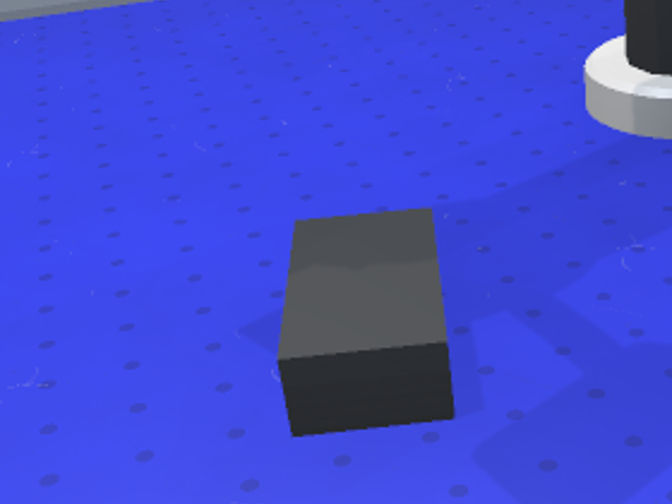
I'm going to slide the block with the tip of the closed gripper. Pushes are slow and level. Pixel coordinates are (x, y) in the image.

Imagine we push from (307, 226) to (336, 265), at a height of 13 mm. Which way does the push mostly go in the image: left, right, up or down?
down

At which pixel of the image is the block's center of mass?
(368, 311)

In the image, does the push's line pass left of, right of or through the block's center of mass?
Through it

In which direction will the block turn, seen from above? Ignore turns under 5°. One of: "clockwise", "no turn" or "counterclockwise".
no turn
